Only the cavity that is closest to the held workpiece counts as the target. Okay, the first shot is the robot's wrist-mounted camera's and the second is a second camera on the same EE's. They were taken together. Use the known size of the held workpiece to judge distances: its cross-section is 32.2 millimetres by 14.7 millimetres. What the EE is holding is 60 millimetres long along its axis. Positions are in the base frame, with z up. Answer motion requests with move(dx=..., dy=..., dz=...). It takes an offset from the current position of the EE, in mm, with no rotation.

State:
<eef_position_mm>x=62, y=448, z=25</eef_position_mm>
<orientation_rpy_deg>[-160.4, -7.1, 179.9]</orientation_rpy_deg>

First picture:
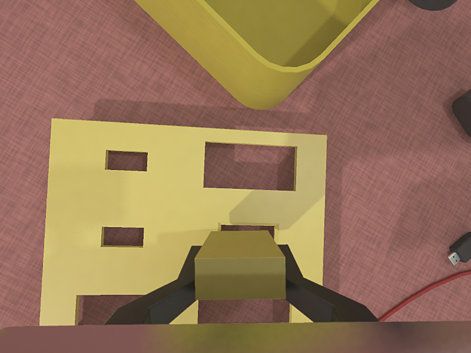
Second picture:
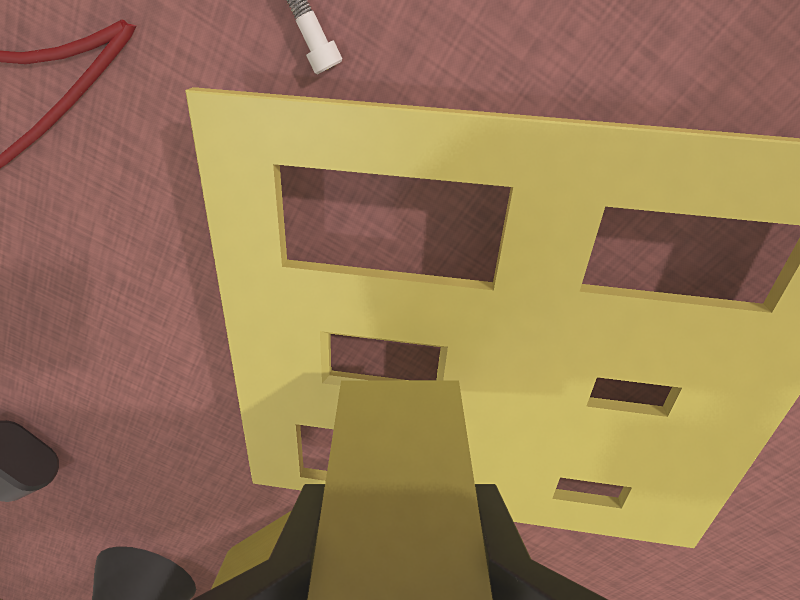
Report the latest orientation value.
[-160.4, -7.1, 179.9]
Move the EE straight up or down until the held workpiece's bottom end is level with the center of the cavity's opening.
move(dx=0, dy=0, dz=-13)
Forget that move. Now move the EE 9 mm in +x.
move(dx=9, dy=0, dz=0)
